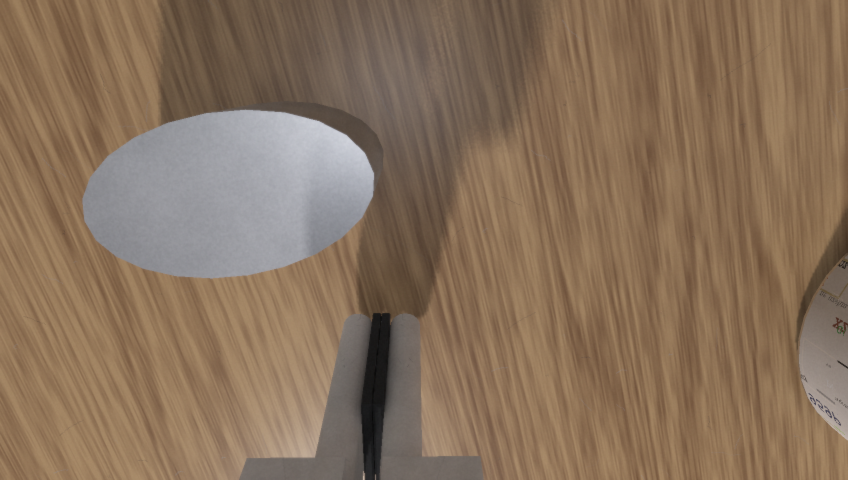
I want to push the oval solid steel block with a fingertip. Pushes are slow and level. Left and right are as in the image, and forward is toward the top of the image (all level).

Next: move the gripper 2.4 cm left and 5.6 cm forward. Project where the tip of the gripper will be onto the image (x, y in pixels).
[291, 157]

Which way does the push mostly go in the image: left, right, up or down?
up

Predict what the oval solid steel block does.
It slides, and turns counterclockwise by about 35° (seen from above).
